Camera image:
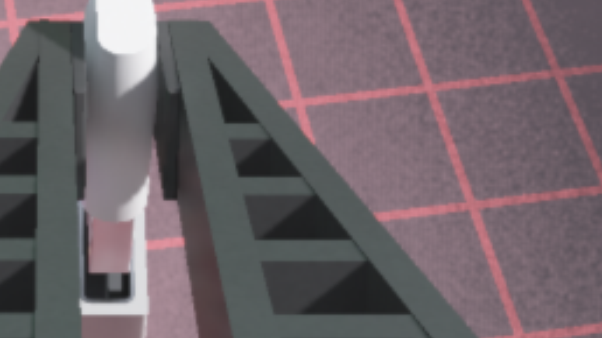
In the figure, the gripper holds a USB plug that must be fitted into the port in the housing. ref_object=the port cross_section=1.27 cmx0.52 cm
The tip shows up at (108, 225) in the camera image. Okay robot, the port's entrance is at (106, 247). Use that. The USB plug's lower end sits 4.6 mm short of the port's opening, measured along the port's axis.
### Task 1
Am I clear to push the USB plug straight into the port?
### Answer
Yes. It's lined up and straight, so push it straight in.

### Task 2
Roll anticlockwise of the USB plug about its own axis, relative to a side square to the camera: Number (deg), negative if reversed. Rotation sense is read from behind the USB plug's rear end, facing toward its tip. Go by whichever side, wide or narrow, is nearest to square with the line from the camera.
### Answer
5

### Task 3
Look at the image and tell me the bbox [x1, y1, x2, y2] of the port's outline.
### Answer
[82, 197, 131, 299]

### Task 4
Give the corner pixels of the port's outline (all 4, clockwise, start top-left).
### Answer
(82, 197), (128, 198), (131, 299), (83, 299)

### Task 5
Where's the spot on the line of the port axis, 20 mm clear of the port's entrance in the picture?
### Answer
(113, 148)

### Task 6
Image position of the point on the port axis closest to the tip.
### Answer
(107, 226)

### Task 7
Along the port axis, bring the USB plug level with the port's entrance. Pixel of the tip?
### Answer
(106, 246)
